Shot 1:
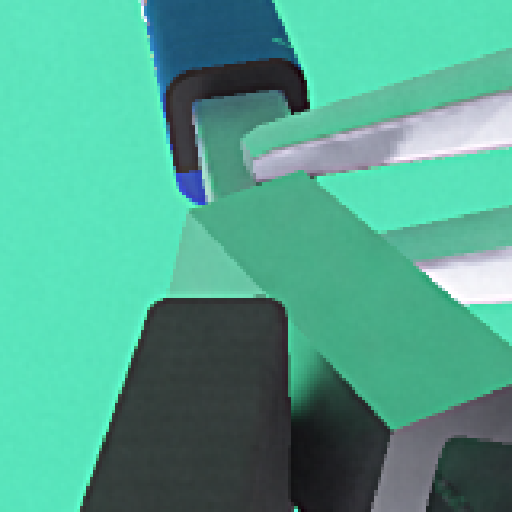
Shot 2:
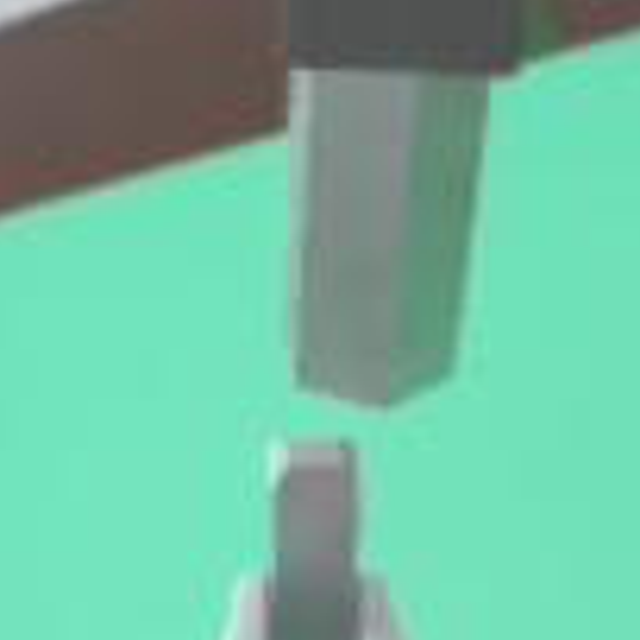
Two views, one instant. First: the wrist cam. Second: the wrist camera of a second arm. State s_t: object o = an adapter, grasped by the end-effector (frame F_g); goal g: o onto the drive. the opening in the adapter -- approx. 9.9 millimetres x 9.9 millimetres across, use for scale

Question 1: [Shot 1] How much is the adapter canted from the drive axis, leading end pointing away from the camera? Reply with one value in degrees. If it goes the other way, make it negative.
0
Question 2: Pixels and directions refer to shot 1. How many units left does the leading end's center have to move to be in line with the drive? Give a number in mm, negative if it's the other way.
-1.2
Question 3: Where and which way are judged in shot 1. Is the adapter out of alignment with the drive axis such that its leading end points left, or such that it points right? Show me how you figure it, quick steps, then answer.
Leading end at (272,283)
30 mm back along its center line: (396,414)
If it were straight, that would be at (316,443)
The difference has a component of 84.7 px right
At about 15.09 px/mm, that's 84.7 / 15.09 = 5.6 mm
Its back end leans asin(5.6 / 30) = 11° that way, so its leading end points left
Answer: left
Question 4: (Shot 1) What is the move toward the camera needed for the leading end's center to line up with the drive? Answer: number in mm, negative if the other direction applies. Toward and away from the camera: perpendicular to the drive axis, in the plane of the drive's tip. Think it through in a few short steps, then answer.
Shot 1: leading end at (272,283), drive at (290,295)
Shot 2: leading end at (366,355), drive at (314,451)
Let g be the gap along the axis, d the offset away from shot 1's camera, and s the offset to the right in shot 1
s ≈ -1.2 mm
In shot 1 it looks -1.3 mm out along the axis: 0.37 g + 0.93 d + 0.01 s = -1.3
In shot 2 it looks 9.9 mm out along the axis: 0.86 g - 0.09 d - 0.5 s = 9.9
Solving: g = 10.2 mm, d = -5.5 mm
Answer: -5.5
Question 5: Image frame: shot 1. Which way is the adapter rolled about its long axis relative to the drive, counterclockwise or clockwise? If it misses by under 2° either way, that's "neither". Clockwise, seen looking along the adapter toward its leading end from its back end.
clockwise
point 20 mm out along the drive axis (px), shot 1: (318,389)
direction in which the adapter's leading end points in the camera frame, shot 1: [-0.32, -0.30, 0.90]
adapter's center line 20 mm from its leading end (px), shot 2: (380,187)
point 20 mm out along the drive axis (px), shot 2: (317,274)
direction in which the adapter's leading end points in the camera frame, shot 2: [-0.03, 0.85, 0.53]
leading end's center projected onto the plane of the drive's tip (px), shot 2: (363,442)
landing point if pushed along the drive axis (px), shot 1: (259,240)
